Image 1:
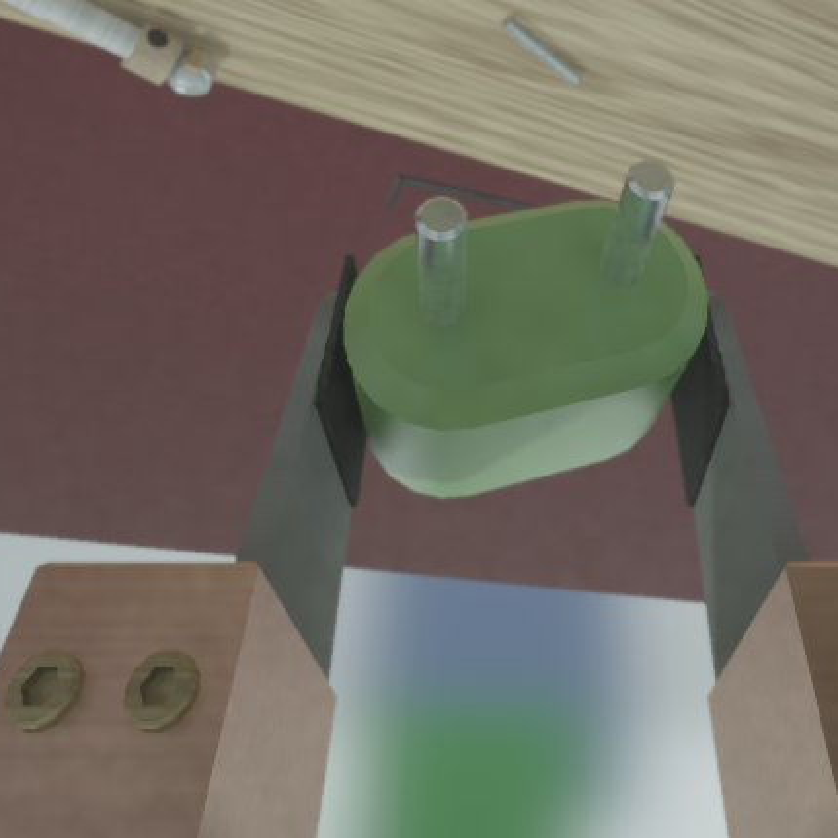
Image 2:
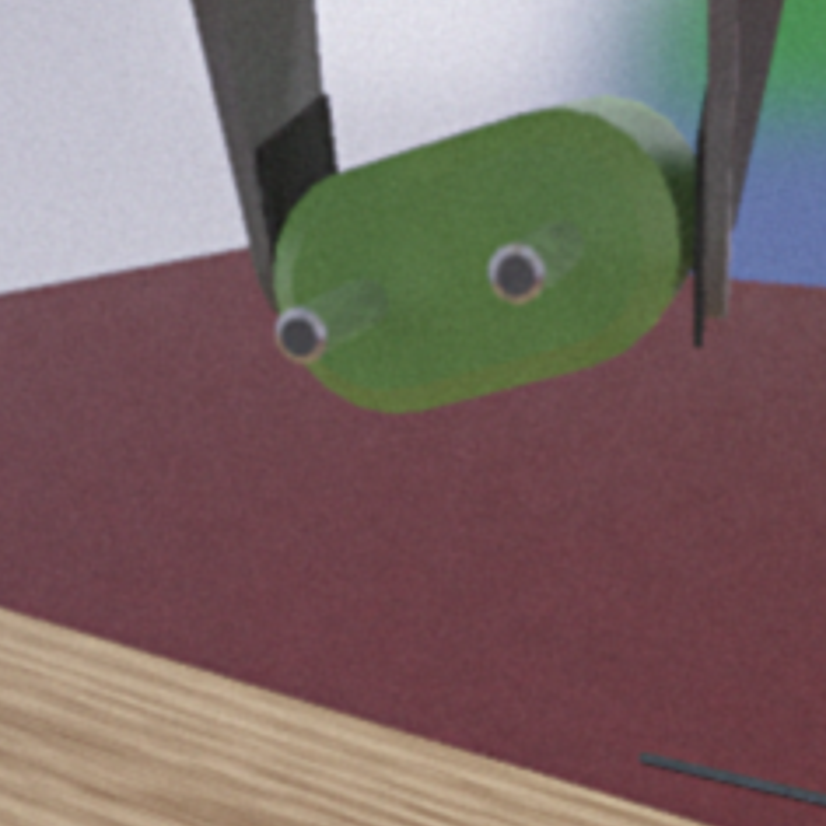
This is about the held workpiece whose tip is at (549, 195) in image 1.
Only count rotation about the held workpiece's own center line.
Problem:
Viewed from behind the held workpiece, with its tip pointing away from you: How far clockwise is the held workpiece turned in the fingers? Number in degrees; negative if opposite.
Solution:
15
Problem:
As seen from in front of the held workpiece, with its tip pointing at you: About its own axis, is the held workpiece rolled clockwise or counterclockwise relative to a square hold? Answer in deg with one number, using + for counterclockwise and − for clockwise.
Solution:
15
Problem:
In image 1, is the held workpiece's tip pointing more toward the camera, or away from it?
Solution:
toward
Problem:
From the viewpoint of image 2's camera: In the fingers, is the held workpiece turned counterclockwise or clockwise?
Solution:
counterclockwise
